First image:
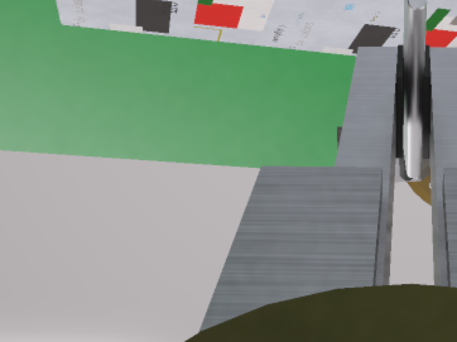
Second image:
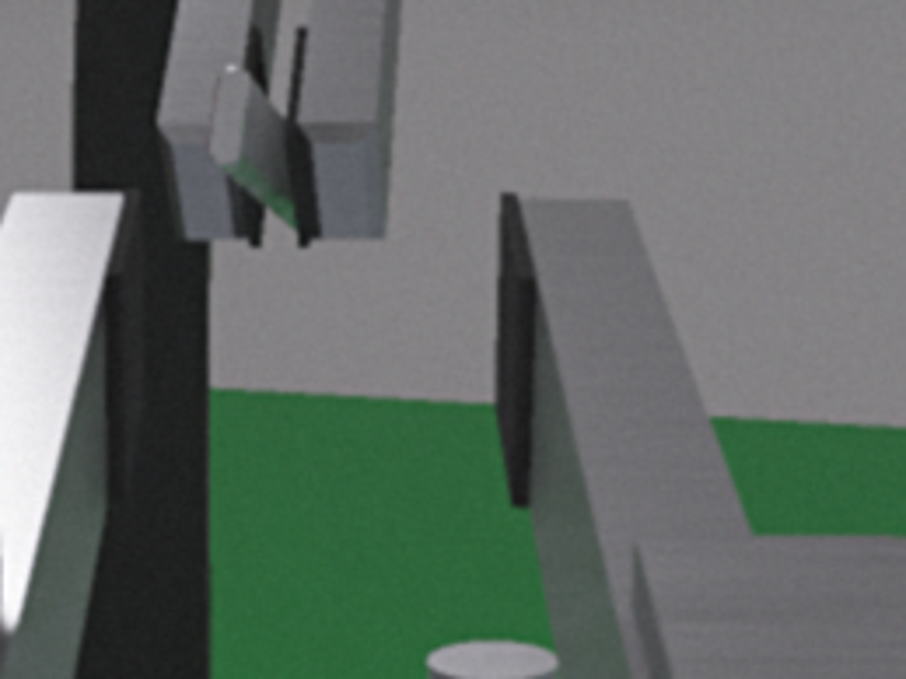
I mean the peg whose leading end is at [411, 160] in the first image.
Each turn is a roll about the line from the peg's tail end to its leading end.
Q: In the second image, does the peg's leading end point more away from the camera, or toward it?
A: toward
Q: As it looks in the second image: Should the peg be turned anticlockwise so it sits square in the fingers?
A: yes
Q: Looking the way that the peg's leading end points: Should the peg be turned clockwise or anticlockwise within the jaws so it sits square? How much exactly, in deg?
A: 7° clockwise
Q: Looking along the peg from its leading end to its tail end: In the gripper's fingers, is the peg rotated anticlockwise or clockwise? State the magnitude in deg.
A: 7° clockwise
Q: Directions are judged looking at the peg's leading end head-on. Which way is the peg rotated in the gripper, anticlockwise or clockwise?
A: clockwise
